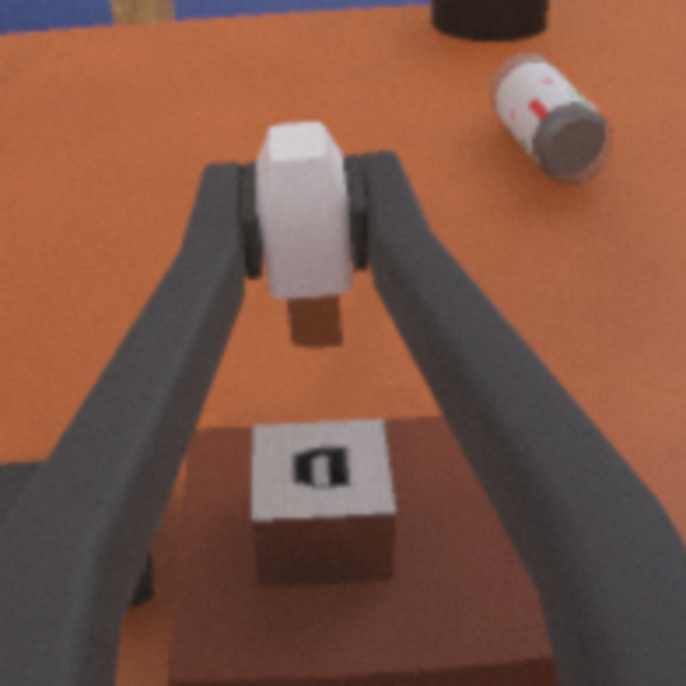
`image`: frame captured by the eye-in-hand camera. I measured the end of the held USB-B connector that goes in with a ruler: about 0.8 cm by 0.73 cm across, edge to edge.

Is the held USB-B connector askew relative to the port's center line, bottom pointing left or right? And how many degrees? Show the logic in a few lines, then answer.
Bottom at (316, 330)
30 mm back along its center line: (298, 157)
If it were straight, that would be at (309, 143)
The difference has a component of 11.4 px left
At about 7.71 px/mm, that's 11.4 / 7.71 = 1.5 mm
Its tail end leans asin(1.5 / 30) = 3° that way, so its bottom points right
Answer: 3 degrees right
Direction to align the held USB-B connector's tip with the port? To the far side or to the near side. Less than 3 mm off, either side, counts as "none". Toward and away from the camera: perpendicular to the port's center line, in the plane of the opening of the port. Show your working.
Bottom at (316, 330), port at (320, 467)
Gap along the axis ≈ 26.0 mm
Pushed straight in, it lands at (321, 462)
Its miss has a component of 4.5 px to the far side
Scale that way ≈ 4.21 px/mm
Offset = 4.5 / 4.21 = 1.1 mm
Answer: none
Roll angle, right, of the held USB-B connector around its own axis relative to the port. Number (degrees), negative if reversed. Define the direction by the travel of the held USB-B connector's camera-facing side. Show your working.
Across its bottom, its midline runs from (291, 332) to (341, 328)
Matched to the port, that would run from (291, 332) to (341, 328)
So it's rolled about 0°
Answer: 0
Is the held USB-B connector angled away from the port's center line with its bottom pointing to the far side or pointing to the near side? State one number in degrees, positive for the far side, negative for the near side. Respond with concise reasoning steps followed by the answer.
Bottom at (316, 330)
30 mm back along its center line: (298, 157)
If it were straight, that would be at (309, 143)
The difference has a component of 11.9 px to the near side
At about 3.32 px/mm, that's 11.9 / 3.32 = 3.6 mm
Its tail end leans asin(3.6 / 30) = 7° that way, so its bottom points to the far side
Answer: 7
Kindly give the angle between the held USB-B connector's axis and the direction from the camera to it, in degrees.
48
